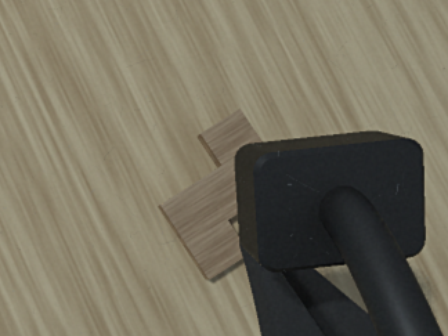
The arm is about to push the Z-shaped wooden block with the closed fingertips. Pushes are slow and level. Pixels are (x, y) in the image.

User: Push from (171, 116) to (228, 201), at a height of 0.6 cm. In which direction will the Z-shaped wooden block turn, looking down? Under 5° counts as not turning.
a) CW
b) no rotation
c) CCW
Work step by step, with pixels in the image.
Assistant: In the image, it goes mostly down.
The center of mass is at (222, 193).
The push's line passes through the center of mass.
Pushing down, through the center of mass, slides it with almost no turn.
Answer: b
